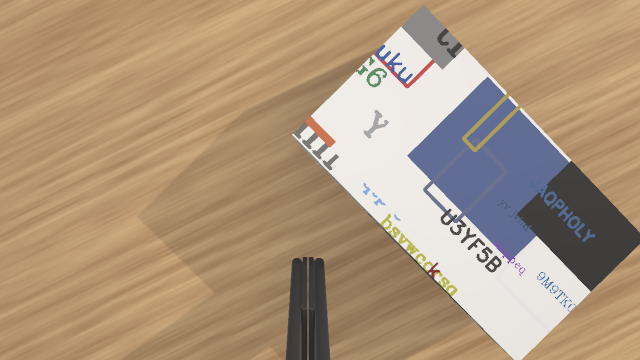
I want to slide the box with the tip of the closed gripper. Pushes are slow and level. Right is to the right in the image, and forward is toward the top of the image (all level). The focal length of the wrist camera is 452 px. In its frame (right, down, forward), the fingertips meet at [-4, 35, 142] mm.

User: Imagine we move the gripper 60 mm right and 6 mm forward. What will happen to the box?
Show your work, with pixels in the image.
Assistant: The push goes from [308, 289] to [498, 270].
In the image, it goes mostly right.
The center of mass is at [452, 184]. Projected to the push's height, it's at [446, 183].
The push's line passes below the center of mass.
Pushing right, below the center of mass, turns it counterclockwise.
Answer: It slides, and turns counterclockwise by about 30° (seen from above).
